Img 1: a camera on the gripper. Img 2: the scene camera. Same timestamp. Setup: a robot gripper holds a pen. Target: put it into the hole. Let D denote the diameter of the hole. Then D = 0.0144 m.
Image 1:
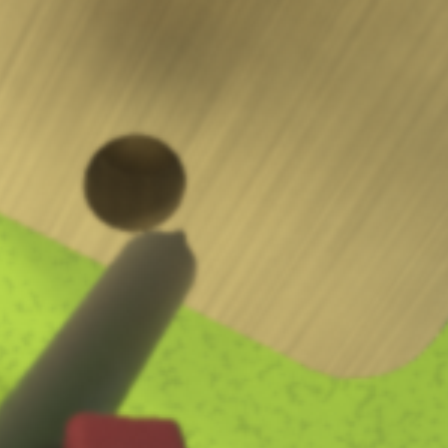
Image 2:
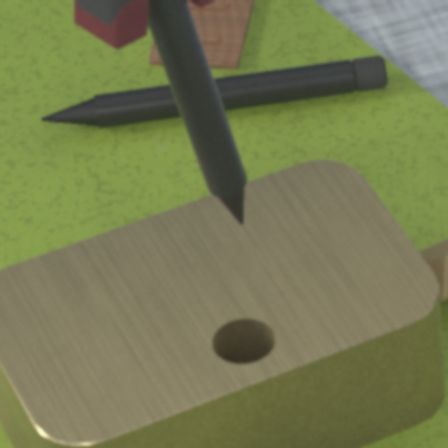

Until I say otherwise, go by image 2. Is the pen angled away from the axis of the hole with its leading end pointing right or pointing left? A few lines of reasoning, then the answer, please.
Leading end at (241, 223)
50 mm back along its center line: (187, 69)
If it were straight, that would be at (218, 44)
The difference has a component of 34.1 px left
At about 4.95 px/mm, that's 34.1 / 4.95 = 6.9 mm
Its back end leans asin(6.9 / 50) = 8° that way, so its leading end points right
So: Right
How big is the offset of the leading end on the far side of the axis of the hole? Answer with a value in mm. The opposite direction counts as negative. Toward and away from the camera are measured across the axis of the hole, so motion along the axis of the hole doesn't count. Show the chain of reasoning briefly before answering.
Image 2: leading end at (241, 223), hole at (243, 341)
Image 1: leading end at (181, 233), hole at (134, 183)
Let g be the gap along the axis, d the offset away from image 2's camera, and s the offset to the right in image 2
s ≈ 2.9 mm
In image 2 it looks 25.6 mm out along the axis: 0.7 g + 0.71 d = 25.6
In image 1 it looks 5.3 mm out along the axis: 0.27 g - 0.74 d + 0.62 s = 5.3
Solving: g = 30.2 mm, d = 6.3 mm
So: 6.3
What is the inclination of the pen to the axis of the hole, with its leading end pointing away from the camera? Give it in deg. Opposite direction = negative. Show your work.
If it were straight, the pen would be seen about 47° from end-on
It's seen about 41° from end-on
Its back end leans 47 - 41 = 6° closer to the camera, so its leading end points farther from the camera
So: 6
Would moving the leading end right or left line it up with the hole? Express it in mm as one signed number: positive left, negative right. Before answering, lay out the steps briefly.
Leading end at (241, 223), hole at (243, 341)
Gap along the axis ≈ 30.1 mm
Pushed straight in, it lands at (254, 319)
Its miss has a component of 13.0 px right
Scale that way ≈ 4.45 px/mm
Offset = 13.0 / 4.45 = 2.9 mm
So: 2.9
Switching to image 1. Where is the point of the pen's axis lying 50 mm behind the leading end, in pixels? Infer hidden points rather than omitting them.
(76, 385)
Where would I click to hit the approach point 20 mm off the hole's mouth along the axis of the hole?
(128, 226)
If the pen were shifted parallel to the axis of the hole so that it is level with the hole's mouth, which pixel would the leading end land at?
(183, 167)
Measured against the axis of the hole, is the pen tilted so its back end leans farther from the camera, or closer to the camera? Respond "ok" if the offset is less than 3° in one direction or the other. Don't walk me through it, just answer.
ok
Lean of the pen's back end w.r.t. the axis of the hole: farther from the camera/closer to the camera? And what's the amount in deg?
Closer, 1°
